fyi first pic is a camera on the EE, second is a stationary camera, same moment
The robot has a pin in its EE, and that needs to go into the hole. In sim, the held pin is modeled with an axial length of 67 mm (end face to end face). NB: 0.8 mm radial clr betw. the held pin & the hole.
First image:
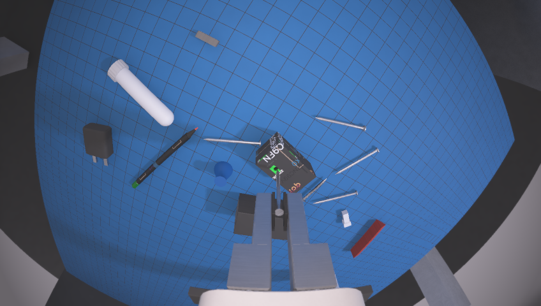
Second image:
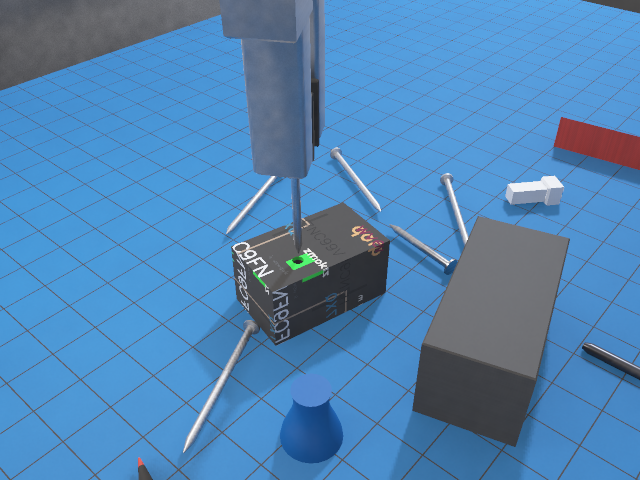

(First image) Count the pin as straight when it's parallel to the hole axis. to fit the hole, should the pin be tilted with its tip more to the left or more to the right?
left
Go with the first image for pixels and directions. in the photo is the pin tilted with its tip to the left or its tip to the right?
right
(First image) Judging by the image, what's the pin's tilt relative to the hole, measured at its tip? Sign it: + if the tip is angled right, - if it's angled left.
4°
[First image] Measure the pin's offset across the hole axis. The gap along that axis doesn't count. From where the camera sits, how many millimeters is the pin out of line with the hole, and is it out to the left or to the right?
1.8 mm, to the right
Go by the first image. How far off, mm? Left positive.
-1.8 mm
